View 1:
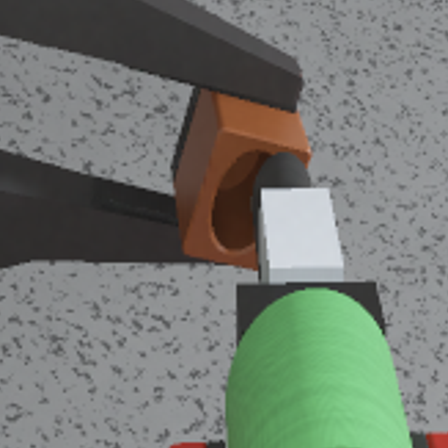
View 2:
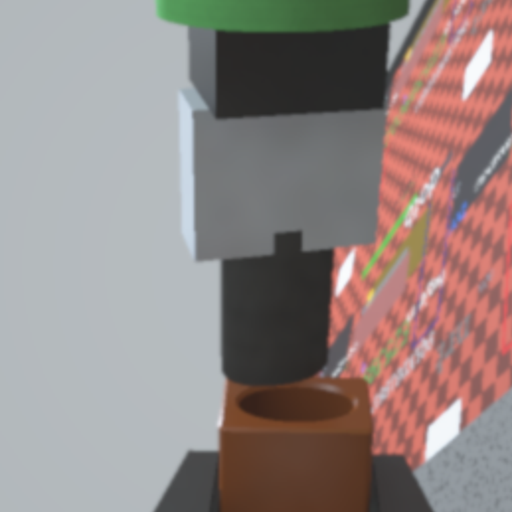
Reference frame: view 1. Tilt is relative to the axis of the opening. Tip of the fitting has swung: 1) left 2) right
2
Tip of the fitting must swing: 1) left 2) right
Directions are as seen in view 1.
1
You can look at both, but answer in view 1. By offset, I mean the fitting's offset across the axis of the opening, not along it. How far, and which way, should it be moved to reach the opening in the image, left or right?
5.2 mm left
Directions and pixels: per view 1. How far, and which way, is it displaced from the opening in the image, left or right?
5.2 mm right
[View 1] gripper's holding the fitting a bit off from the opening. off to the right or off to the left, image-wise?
to the right
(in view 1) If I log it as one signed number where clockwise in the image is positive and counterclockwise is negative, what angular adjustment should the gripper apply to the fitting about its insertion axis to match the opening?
17.1°
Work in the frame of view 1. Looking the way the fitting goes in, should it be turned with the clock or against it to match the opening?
With it
